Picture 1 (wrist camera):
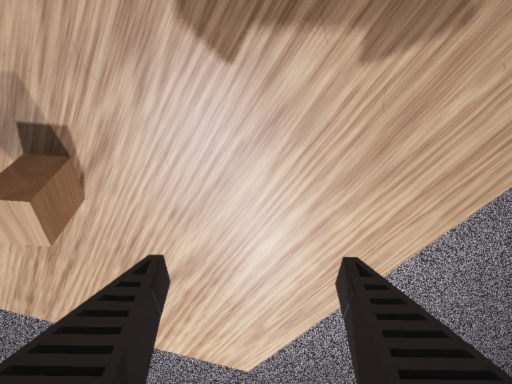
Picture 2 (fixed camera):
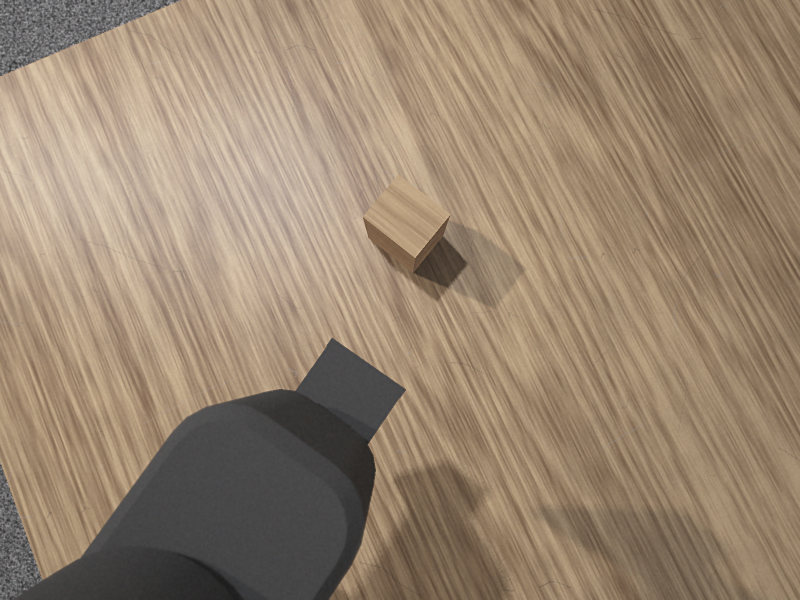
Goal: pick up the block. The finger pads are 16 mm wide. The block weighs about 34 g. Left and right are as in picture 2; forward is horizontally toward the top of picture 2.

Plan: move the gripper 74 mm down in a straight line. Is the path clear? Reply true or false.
true
